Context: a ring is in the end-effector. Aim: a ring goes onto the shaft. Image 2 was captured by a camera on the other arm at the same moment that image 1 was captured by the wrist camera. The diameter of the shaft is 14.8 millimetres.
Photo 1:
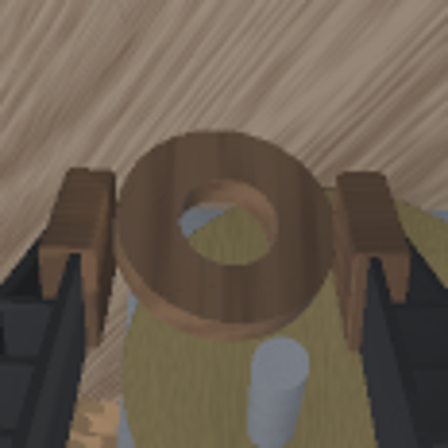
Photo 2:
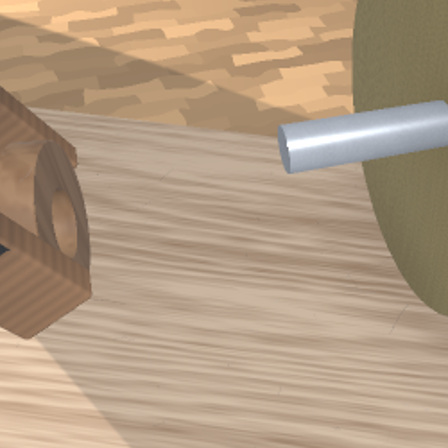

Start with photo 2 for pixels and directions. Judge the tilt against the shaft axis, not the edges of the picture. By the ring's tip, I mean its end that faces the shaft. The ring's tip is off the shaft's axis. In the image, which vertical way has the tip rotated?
Down
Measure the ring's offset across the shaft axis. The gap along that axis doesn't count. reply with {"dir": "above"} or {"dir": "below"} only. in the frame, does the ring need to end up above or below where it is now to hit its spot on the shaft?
{"dir": "above"}
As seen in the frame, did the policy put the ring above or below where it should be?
Below
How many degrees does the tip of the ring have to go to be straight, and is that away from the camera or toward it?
9°, away from the camera
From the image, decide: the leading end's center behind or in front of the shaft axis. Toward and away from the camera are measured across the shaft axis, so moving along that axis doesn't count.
In front
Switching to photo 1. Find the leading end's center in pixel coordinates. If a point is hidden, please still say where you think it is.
(221, 242)
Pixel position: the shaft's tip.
(280, 363)
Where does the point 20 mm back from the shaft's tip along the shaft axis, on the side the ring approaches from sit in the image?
(285, 332)
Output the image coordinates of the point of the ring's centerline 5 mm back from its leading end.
(225, 229)
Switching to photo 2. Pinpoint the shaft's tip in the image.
(283, 149)
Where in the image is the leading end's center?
(65, 223)
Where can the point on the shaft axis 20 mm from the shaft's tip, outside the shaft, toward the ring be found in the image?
(217, 161)
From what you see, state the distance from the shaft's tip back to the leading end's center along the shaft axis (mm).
63.0
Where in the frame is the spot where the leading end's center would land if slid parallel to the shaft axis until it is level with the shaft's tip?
(298, 181)
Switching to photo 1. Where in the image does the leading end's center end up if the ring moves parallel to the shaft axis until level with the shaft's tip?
(220, 361)
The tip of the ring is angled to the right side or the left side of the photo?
It is angled to the left side.
